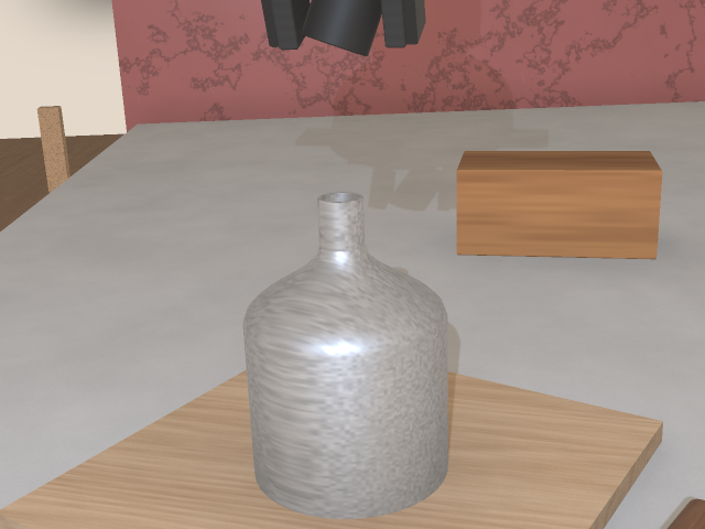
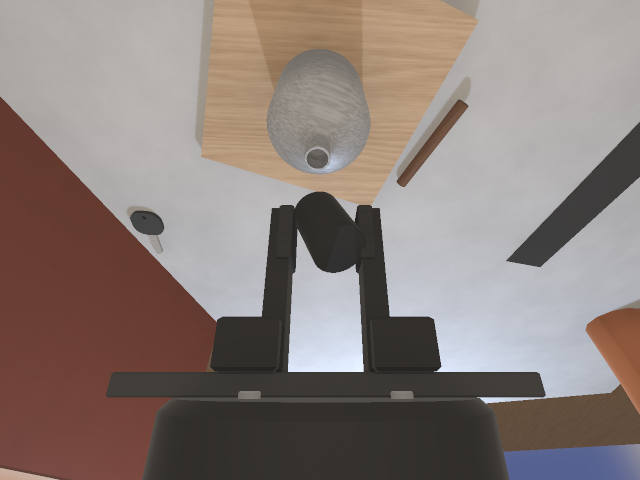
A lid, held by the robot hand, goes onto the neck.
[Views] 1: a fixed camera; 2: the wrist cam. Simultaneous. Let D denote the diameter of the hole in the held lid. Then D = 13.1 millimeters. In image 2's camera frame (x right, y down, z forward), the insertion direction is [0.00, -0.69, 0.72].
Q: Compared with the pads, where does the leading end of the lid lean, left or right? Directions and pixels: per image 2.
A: left
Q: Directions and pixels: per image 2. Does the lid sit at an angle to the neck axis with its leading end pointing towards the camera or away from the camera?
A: away
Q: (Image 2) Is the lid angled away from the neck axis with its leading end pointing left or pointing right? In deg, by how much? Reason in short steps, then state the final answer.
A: Leading end at (316,212)
20 mm back along its center line: (335,242)
If it were straight, that would be at (314,252)
The difference has a component of 20.0 px right
At about 3.17 px/mm, that's 20.0 / 3.17 = 6.3 mm
Its back end leans asin(6.3 / 20) = 18° that way, so its leading end points left
So: 18 degrees left
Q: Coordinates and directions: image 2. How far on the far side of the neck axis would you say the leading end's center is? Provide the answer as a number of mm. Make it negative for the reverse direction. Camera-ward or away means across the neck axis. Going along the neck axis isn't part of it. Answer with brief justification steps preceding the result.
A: Image 2: leading end at (316,212), neck at (317,159)
Image 1: leading end at (334,45), neck at (340,197)
Let g be the gap along the axis, d the offset away from image 2's camera, and s the offset to the right in image 2
s ≈ 0.4 mm
In image 2 it looks 19.0 mm out along the axis: 0.48 g + 0.88 d = 19.0
In image 1 it looks 37.1 mm out along the axis: 0.97 g - 0.23 d - 0.07 s = 37.1
Solving: g = 38.4 mm, d = 0.6 mm
So: 0.6
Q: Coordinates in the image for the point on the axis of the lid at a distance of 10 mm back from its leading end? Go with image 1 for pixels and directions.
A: (347,5)
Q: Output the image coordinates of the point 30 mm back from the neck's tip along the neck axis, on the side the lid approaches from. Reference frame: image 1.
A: (335,80)
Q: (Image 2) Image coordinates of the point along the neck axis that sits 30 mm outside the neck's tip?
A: (315,198)
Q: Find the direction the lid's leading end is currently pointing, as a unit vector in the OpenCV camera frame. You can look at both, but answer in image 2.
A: [-0.32, -0.54, 0.78]
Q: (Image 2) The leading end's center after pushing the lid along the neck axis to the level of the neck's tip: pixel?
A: (318,160)
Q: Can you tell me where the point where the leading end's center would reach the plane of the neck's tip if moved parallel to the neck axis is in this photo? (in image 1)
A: (340,197)
